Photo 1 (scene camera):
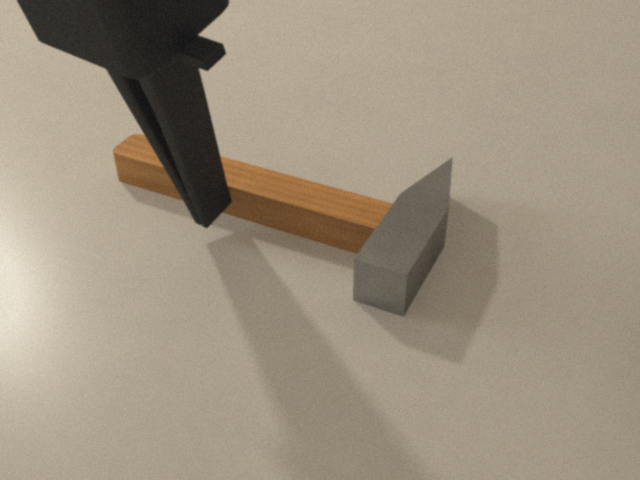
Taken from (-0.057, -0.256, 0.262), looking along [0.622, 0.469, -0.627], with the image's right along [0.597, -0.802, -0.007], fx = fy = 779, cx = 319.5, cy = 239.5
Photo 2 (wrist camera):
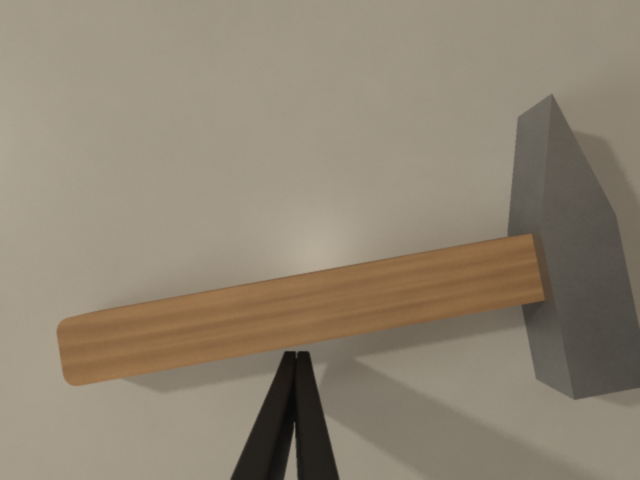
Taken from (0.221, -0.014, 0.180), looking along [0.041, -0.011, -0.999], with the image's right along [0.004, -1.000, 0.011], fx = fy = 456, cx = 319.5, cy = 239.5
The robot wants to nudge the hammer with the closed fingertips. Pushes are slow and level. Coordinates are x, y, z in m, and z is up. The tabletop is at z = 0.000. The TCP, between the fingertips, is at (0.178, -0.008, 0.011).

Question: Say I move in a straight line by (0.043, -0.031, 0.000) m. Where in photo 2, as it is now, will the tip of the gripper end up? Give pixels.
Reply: (381, 261)

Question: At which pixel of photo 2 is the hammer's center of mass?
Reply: (540, 273)

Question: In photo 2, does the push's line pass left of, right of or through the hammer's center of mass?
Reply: Left of it

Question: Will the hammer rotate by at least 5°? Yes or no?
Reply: Yes
